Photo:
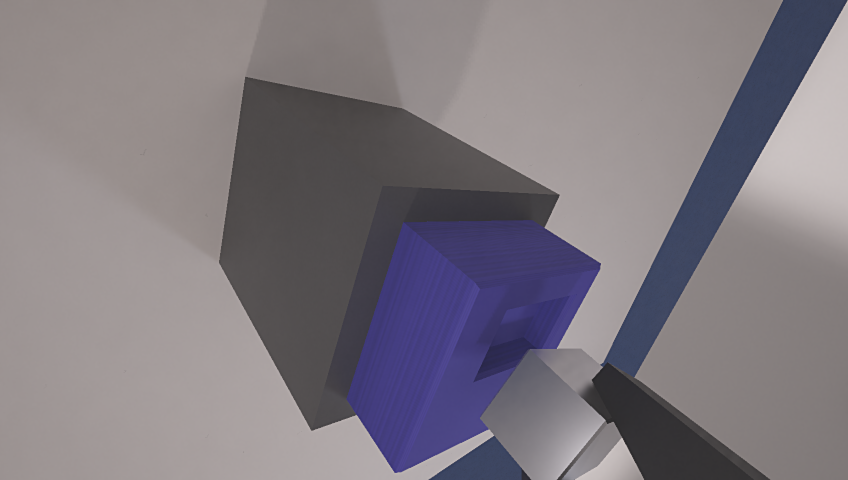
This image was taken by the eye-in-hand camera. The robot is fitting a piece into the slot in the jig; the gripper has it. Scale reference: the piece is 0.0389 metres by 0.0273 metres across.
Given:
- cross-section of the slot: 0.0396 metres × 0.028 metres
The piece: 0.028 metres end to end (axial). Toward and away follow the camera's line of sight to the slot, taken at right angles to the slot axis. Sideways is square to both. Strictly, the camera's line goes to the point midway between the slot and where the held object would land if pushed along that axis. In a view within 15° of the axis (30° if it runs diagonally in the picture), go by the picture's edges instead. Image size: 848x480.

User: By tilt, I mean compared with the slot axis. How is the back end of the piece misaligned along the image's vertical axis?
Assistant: Tilted down
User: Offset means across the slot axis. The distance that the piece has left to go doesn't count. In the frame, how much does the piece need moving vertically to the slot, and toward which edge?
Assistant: 9.9 mm, toward the top edge
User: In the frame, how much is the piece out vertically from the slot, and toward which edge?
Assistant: 9.9 mm, toward the bottom edge
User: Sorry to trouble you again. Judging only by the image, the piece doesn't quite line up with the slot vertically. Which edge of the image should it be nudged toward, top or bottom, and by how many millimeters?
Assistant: Top, 9.9 mm
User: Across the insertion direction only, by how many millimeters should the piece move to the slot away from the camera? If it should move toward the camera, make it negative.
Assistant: +6.4 mm
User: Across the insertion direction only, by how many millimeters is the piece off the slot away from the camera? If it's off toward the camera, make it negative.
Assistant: -6.4 mm
